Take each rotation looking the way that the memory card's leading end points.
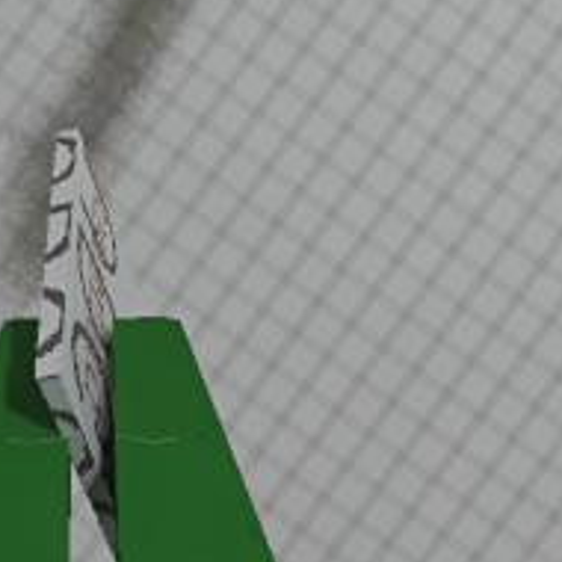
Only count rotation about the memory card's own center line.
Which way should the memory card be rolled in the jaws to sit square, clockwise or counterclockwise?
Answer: Clockwise
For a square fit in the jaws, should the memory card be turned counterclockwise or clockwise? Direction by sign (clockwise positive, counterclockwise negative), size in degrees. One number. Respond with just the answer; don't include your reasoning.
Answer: 17
